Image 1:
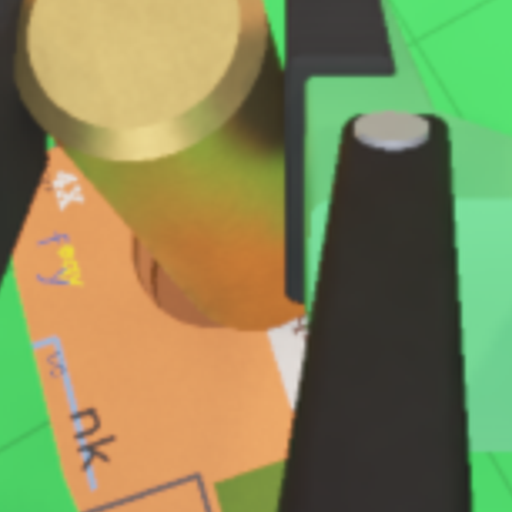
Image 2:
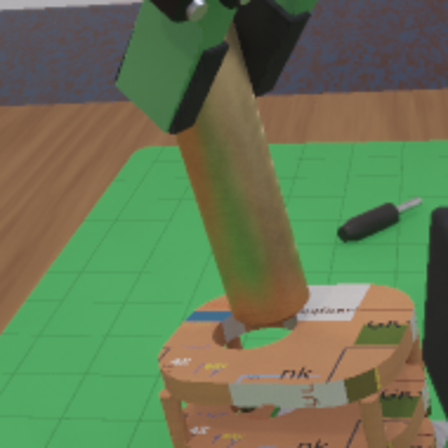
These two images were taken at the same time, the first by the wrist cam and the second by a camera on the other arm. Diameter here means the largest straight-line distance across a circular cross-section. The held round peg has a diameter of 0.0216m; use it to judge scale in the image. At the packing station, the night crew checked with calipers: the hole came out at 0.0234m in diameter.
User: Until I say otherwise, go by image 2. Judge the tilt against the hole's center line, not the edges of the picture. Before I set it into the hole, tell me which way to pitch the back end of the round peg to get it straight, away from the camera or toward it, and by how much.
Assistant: Away from the camera by 2°
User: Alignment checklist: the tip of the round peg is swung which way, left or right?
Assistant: right
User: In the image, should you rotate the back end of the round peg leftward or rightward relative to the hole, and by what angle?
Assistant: Rightward, 4°
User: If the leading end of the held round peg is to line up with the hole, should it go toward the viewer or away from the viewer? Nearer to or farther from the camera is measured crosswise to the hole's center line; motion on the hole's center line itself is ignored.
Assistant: Toward
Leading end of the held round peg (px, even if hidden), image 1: (257, 253)
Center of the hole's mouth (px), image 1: (215, 242)
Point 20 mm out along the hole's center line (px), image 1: (201, 208)
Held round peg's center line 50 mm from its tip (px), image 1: (195, 140)
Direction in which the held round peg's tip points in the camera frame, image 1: [0.11, 0.41, 0.91]
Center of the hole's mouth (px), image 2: (254, 327)
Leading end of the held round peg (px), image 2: (272, 309)
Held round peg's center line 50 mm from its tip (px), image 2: (221, 138)
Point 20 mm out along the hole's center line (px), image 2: (239, 260)
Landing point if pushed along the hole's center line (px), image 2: (274, 318)
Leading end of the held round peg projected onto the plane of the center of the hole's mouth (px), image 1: (258, 258)
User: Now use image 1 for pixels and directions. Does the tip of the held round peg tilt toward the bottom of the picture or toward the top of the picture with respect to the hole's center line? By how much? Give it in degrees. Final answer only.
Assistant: Down, 1°
